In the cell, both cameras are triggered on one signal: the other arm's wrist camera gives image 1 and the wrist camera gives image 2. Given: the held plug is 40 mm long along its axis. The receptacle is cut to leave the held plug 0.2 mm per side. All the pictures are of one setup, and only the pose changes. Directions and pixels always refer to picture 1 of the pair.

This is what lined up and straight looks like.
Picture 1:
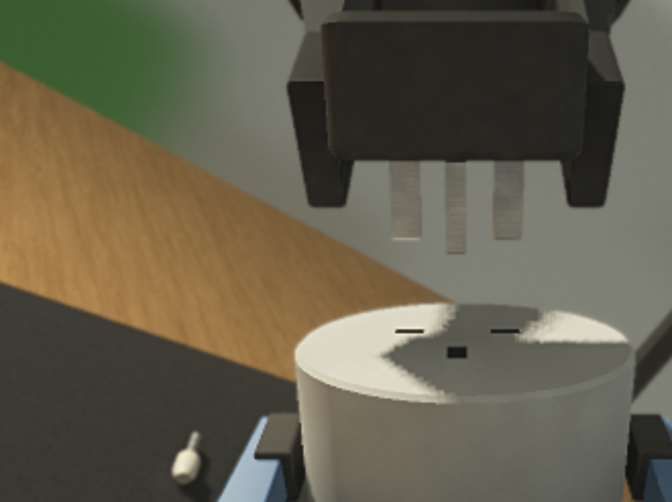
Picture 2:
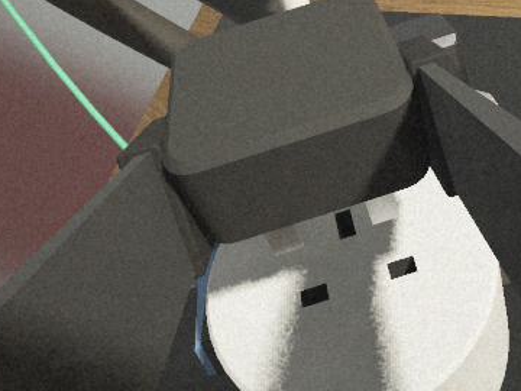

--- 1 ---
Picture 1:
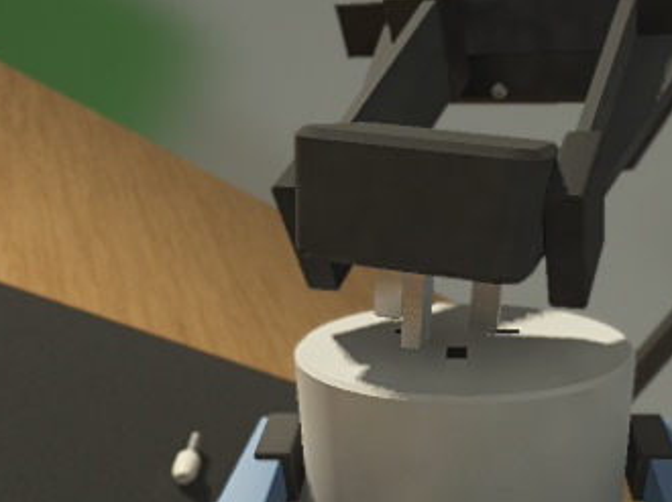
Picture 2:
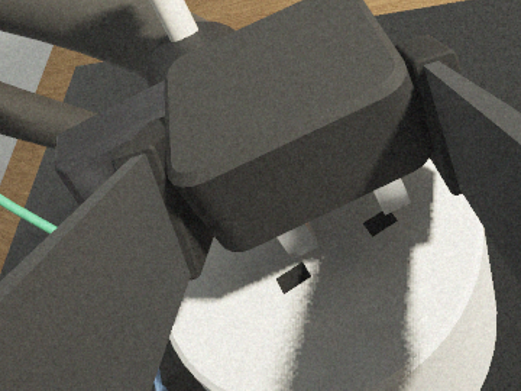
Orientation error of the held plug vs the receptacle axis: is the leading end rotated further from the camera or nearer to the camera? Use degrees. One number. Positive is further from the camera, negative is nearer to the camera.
2.4

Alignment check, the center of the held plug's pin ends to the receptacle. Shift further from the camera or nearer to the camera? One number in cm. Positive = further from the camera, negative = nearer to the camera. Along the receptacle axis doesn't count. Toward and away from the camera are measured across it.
0.1
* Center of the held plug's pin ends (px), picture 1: (425, 334)

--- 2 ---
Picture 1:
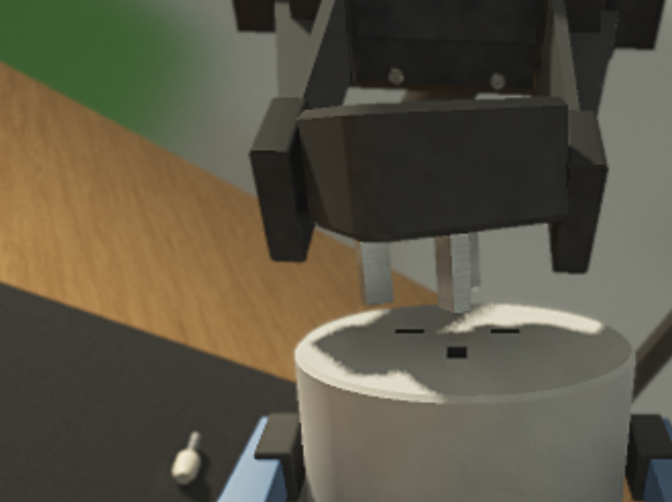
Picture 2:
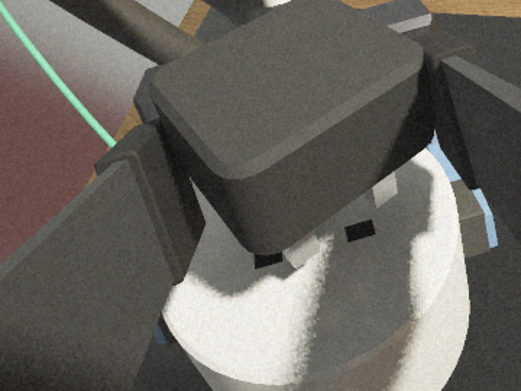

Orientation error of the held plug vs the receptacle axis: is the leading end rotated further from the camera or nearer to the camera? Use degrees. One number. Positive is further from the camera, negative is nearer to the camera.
0.5

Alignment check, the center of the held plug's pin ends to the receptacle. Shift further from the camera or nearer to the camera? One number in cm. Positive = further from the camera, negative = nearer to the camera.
-0.4
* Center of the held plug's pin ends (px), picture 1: (439, 303)
